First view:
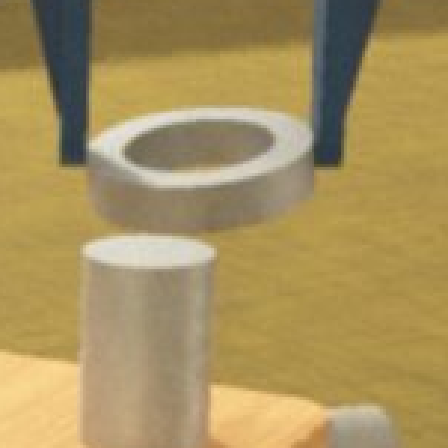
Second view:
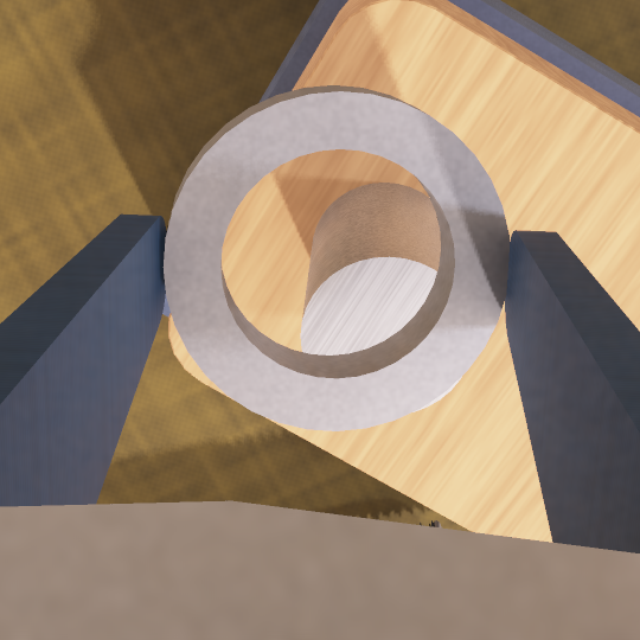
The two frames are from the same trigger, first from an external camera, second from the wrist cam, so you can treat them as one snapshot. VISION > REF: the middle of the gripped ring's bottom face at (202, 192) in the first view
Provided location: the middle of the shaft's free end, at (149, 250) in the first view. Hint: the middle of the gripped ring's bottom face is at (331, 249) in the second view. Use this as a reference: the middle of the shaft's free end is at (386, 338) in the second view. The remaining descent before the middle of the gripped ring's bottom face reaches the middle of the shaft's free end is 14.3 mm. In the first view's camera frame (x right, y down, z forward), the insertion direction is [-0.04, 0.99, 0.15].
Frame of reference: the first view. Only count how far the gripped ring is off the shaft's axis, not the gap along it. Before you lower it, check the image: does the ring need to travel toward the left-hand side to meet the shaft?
Yes

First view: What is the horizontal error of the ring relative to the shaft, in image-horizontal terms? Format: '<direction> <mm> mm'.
right 8.8 mm

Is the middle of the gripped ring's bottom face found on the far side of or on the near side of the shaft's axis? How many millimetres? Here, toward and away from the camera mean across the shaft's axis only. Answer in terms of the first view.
16.6 mm to the near side

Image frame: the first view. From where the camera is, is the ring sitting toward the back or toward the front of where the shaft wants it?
front

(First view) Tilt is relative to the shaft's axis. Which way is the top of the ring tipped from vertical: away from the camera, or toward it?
toward

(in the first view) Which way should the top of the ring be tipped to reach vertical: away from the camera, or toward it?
away

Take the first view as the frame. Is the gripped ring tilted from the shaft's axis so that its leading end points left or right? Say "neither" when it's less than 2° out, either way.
right

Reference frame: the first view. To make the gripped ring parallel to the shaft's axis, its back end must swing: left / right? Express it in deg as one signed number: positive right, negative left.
6
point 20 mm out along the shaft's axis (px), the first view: (152, 136)
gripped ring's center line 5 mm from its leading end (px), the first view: (200, 163)
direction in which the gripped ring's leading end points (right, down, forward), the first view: [0.06, 0.95, 0.29]
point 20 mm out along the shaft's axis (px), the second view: (389, 409)
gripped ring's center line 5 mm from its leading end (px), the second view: (335, 259)
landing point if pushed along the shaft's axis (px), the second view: (334, 211)
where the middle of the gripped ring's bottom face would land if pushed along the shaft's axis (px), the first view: (200, 276)

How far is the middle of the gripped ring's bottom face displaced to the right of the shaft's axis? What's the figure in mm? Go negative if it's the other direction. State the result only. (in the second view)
-7.0

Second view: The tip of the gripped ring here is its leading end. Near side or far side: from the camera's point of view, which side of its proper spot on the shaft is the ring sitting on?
Near side
